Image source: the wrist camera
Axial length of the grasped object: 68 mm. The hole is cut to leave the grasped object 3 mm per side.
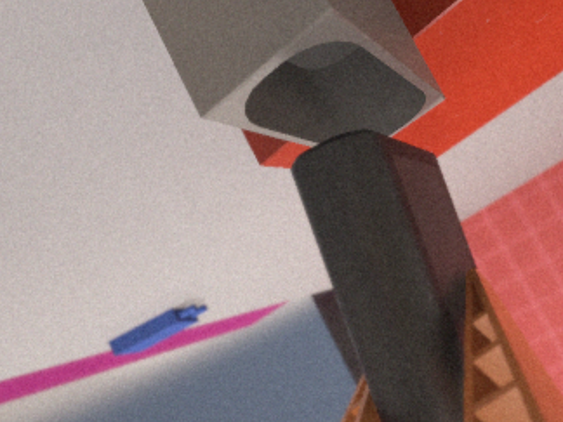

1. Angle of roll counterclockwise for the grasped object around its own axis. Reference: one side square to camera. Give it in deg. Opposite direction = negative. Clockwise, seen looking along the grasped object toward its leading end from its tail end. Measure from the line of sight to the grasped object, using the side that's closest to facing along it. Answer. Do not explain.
22
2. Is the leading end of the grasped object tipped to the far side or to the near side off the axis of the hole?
near side
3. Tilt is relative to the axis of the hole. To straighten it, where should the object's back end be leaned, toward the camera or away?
It should be leaned toward the camera.
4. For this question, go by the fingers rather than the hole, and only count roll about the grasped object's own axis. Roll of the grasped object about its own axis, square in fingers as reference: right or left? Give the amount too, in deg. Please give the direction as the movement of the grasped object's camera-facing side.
0°
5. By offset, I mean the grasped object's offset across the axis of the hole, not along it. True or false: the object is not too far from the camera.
False
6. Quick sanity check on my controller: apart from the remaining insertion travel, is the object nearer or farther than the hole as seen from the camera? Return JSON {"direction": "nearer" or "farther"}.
{"direction": "farther"}
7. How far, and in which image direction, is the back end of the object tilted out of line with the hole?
8° to the left
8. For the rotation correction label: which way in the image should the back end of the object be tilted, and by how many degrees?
Right, 8°
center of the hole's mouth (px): (349, 107)
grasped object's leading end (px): (371, 157)
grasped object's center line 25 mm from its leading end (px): (410, 264)
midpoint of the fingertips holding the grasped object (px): (432, 312)
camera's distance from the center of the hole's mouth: 11.1 cm
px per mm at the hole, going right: 4.7
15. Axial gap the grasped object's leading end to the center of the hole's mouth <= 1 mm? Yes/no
no
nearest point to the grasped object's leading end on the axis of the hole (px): (372, 149)
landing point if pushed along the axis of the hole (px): (349, 117)
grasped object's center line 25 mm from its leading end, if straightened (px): (424, 257)
